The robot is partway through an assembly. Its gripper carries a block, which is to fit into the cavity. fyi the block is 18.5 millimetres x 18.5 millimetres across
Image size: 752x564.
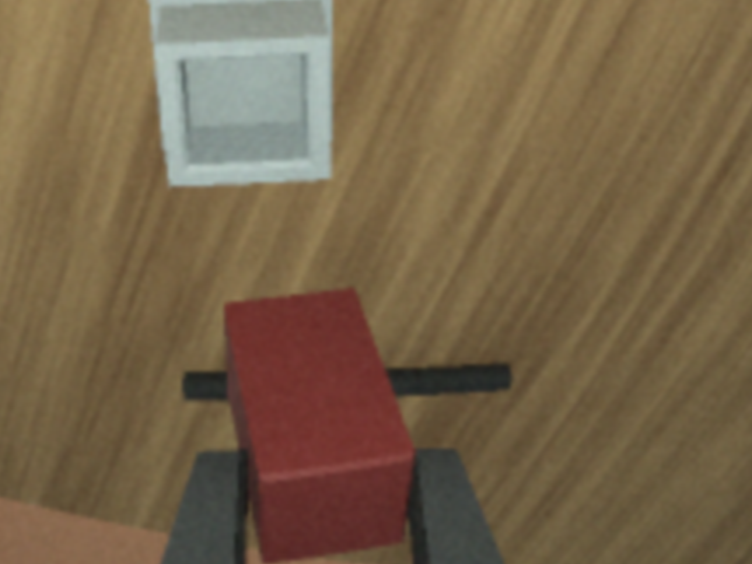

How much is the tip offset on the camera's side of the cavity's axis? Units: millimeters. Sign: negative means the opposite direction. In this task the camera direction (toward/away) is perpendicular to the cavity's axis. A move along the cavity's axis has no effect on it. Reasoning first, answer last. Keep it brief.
Tip at (288, 340), cavity at (245, 114)
Gap along the axis ≈ 53.2 mm
Pushed straight in, it lands at (272, 140)
Its miss has a component of 27.5 px farther from the camera
Scale that way ≈ 4.6 px/mm
Offset = 27.5 / 4.6 = 6.0 mm
So: -6.0

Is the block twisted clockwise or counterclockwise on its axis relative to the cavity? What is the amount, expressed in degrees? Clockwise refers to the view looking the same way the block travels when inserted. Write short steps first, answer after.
Across its tip, its midline runs from (229, 347) to (347, 332)
Matched to the cavity, that would run from (229, 348) to (347, 331)
So it's rolled about 2° clockwise
So: Clockwise, 2°

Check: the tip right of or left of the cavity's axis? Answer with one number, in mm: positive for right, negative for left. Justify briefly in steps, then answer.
Tip at (288, 340), cavity at (245, 114)
Gap along the axis ≈ 53.2 mm
Pushed straight in, it lands at (272, 140)
Its miss has a component of 24.8 px right
Scale that way ≈ 5.44 px/mm
Offset = 24.8 / 5.44 = 4.6 mm
So: 4.6

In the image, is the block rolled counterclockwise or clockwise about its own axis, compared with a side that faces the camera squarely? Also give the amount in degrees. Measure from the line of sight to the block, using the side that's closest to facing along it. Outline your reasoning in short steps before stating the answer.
Across its tip, its midline runs from (229, 347) to (347, 332)
Square to the camera, that would run from (230, 355) to (346, 324)
So it's rolled about 11° clockwise
So: Clockwise, 11°

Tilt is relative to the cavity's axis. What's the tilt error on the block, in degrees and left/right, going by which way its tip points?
7° left

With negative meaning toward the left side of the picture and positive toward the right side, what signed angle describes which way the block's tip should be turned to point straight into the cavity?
+7°

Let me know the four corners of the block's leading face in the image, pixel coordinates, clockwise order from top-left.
(227, 302), (349, 288), (345, 374), (231, 388)

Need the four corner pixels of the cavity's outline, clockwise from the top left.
(179, 63), (306, 57), (308, 162), (189, 168)

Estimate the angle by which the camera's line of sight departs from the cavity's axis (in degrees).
32°

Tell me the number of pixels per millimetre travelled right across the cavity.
5.5
